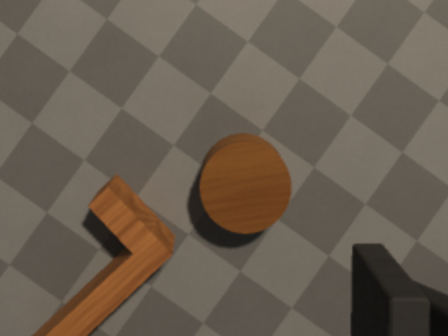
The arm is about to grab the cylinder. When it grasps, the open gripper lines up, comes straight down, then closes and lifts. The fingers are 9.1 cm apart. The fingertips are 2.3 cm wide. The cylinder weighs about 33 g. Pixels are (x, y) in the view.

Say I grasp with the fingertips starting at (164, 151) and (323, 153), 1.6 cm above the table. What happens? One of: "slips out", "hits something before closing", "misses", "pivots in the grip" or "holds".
holds
